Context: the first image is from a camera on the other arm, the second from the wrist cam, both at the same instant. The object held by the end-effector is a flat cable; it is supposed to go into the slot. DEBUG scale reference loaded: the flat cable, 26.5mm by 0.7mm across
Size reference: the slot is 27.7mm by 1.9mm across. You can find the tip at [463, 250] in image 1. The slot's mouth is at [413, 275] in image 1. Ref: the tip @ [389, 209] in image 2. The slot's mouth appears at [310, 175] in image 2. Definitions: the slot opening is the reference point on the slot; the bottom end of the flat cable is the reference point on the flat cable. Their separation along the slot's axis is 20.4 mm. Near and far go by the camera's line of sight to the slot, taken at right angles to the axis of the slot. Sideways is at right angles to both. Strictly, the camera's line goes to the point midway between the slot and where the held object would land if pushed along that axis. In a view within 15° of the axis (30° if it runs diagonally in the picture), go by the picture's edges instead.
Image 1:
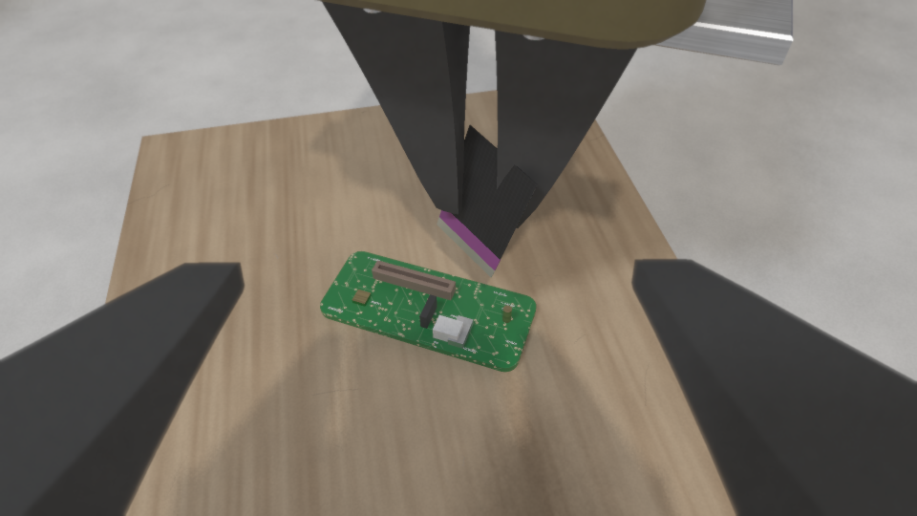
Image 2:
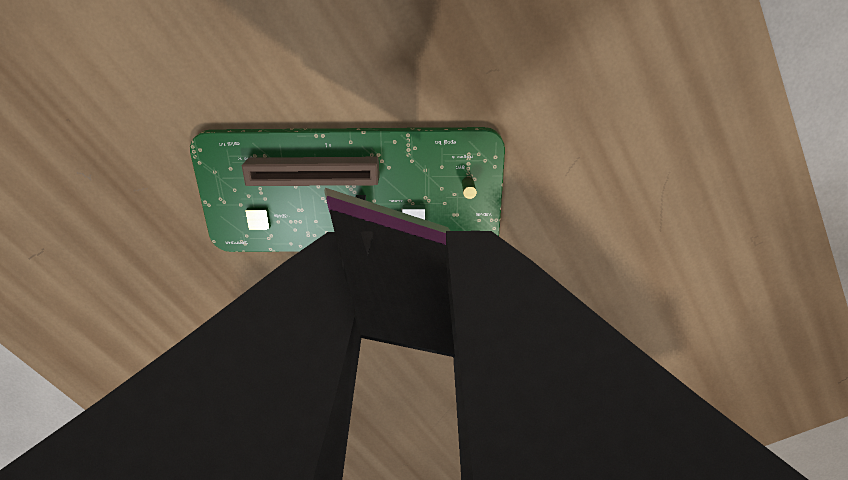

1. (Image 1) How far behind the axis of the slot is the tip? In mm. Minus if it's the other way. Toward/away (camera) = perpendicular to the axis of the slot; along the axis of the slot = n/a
-7

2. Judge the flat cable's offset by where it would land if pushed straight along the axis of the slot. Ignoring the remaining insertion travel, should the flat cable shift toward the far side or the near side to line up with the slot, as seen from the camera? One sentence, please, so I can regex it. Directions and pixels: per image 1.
It should shift toward the far side.

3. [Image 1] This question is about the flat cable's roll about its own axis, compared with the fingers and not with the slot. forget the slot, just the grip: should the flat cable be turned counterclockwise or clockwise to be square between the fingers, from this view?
counterclockwise

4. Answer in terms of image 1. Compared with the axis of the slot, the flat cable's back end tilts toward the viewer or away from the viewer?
toward

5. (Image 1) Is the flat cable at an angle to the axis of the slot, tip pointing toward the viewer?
no
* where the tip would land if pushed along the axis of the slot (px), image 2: [394, 172]

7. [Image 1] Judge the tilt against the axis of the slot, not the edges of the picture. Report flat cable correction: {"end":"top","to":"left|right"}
{"end":"top","to":"left"}

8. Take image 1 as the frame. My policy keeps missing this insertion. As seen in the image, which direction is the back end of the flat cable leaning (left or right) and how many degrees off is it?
Right, 14 degrees
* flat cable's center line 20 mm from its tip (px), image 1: [479, 211]
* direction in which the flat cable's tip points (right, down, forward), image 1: [-0.22, 0.57, 0.79]
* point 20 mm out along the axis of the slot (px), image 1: [409, 238]

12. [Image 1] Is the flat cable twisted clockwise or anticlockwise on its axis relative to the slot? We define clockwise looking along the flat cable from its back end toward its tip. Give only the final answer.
clockwise
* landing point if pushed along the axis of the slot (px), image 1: [464, 288]
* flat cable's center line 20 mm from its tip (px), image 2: [413, 259]
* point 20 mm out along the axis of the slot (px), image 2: [290, 212]

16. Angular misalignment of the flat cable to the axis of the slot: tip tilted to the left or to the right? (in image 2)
left

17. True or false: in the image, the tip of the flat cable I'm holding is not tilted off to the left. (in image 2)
False

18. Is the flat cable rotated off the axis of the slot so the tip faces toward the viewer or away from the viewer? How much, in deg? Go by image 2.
6° away

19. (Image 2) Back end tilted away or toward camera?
toward
